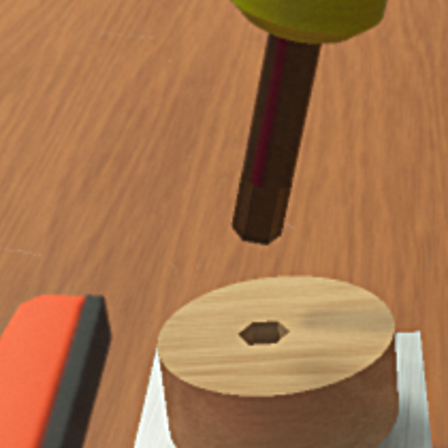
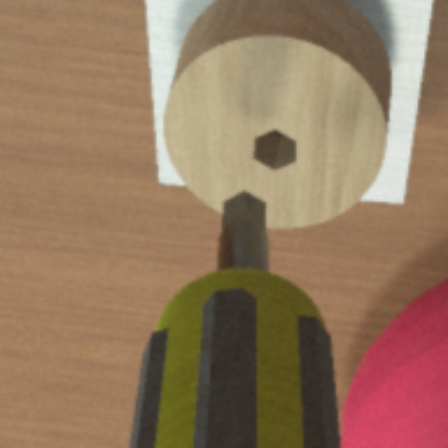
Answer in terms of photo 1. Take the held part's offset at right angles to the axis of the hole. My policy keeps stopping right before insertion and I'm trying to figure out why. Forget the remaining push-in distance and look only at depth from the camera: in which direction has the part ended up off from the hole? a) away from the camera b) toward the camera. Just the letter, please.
a
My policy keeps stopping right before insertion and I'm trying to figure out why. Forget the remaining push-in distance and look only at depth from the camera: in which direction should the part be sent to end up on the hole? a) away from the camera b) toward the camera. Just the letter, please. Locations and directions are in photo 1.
b
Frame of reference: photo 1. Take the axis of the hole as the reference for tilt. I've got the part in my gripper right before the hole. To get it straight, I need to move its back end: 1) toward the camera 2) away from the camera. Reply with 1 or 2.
2
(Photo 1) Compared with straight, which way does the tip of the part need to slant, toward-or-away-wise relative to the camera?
Toward the camera
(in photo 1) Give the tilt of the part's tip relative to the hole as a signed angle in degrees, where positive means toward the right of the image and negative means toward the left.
-14°
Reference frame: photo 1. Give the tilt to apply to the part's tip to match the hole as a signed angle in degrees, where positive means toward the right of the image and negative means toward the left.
+14°
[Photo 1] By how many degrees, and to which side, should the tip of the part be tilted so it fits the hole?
14° to the right
